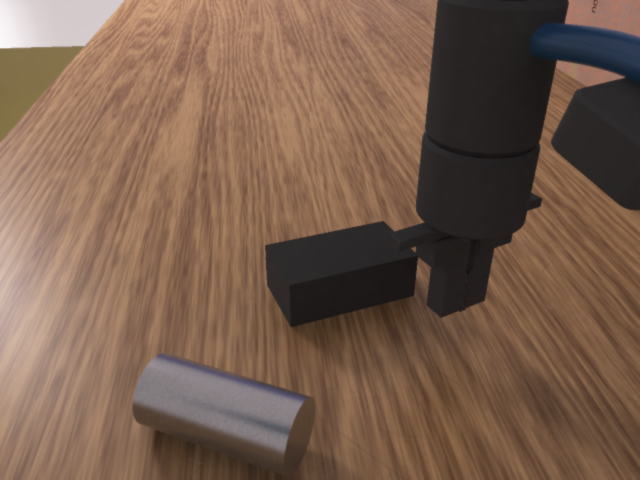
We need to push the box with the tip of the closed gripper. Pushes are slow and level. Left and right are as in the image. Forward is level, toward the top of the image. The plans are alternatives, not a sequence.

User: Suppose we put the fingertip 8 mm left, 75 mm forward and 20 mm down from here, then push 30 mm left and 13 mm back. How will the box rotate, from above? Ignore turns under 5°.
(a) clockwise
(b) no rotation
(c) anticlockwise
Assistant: b

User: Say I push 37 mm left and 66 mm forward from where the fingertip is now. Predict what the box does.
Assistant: It slides, and turns counterclockwise by about 30° (seen from above).

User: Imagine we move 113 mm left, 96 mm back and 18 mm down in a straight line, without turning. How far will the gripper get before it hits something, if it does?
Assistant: About 91 mm

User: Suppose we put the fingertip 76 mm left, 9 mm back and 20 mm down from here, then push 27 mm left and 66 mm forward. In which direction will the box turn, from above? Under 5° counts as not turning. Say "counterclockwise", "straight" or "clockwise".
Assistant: clockwise

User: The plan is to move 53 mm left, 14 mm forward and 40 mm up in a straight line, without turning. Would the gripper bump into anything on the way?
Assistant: No

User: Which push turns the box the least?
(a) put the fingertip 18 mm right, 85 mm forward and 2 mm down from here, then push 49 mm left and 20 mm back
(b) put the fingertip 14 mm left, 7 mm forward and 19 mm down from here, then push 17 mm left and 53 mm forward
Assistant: (a)
